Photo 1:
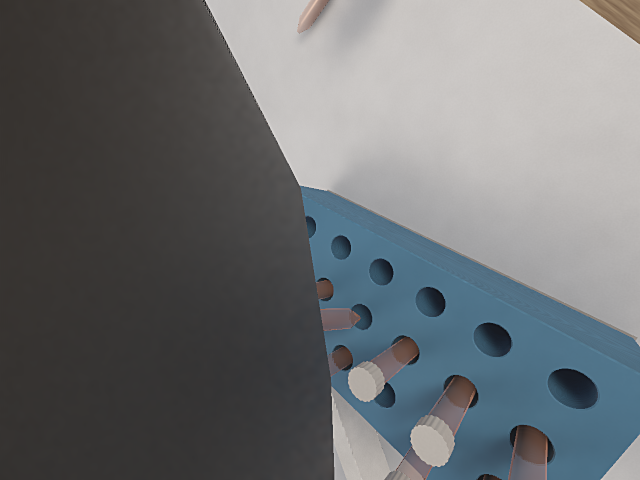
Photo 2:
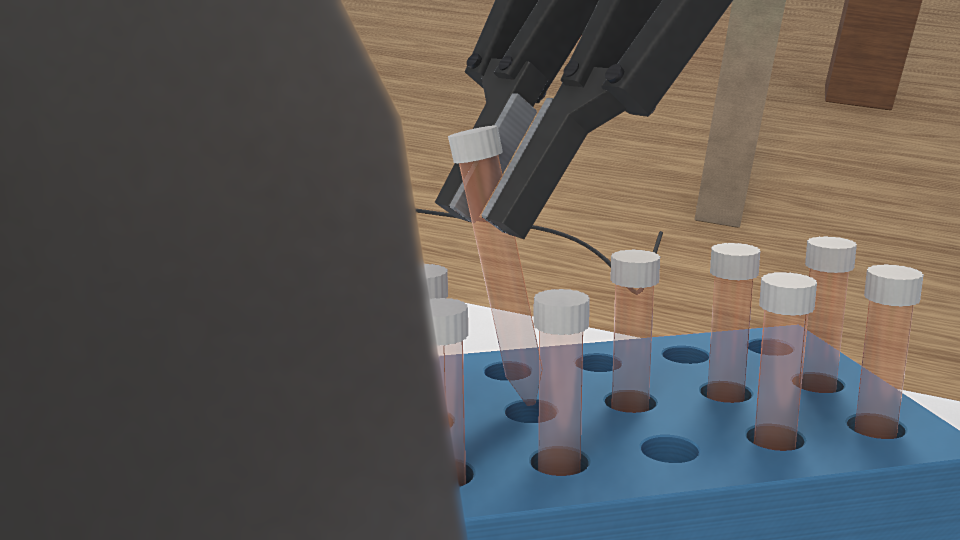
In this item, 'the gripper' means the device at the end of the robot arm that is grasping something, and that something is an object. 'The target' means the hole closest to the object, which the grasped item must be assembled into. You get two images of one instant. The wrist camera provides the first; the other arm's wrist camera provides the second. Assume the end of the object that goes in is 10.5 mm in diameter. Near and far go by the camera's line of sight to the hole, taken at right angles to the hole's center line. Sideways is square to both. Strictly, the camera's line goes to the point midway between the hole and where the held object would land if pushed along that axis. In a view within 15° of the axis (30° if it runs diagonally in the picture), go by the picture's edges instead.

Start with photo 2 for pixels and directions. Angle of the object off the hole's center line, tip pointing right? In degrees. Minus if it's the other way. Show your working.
Tip at x=530, y=403
50 mm back along its center line: x=493, y=230
If it were straight, that would be at x=531, y=228
The difference has a component of 37.8 px left
At about 3.81 px/mm, that's 37.8 / 3.81 = 9.9 mm
Its rear end leans asin(9.9 / 50) = 11° that way, so its tip points right
=> 11
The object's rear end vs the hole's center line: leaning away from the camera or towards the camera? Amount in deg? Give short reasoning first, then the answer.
If it were straight, the object would be seen about 65° from end-on
It's seen about 68° from end-on
Its rear end leans 68 - 65 = 3° away from the camera, so its tip points towards the camera
=> 3° away
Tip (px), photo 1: x=358, y=317
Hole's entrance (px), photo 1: x=360, y=317
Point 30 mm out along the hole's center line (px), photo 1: x=328, y=330
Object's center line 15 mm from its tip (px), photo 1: x=340, y=318
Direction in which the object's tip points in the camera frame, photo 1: [0.70, 0.16, 0.70]
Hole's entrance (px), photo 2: x=530, y=410
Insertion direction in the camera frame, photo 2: [0.01, 0.96, 0.29]
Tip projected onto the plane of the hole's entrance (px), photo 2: x=530, y=410
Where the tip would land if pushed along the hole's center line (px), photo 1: x=360, y=317
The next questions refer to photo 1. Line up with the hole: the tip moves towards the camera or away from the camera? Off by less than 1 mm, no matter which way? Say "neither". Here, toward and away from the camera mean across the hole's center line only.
neither
